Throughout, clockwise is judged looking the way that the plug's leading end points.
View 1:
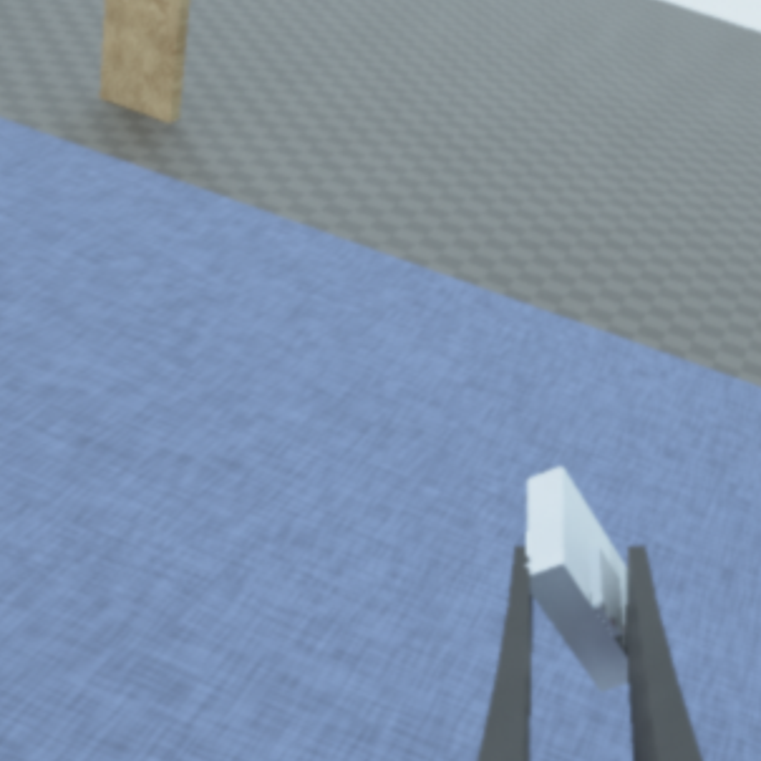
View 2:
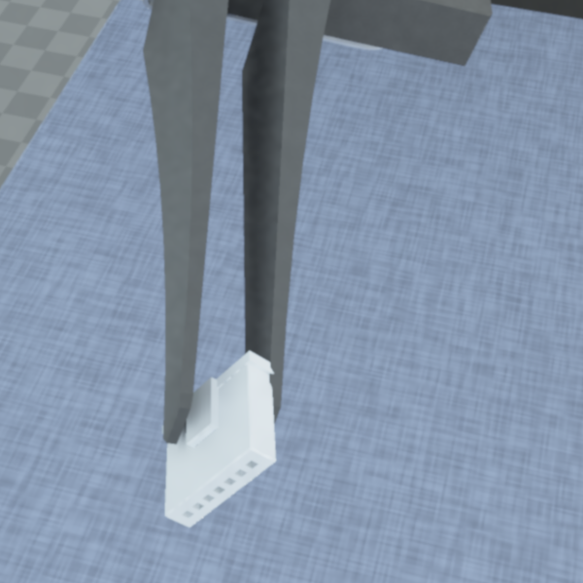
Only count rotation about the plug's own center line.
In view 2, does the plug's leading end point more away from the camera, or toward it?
toward
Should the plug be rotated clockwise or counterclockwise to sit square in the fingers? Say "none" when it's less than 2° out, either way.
clockwise
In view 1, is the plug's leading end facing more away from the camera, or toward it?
away
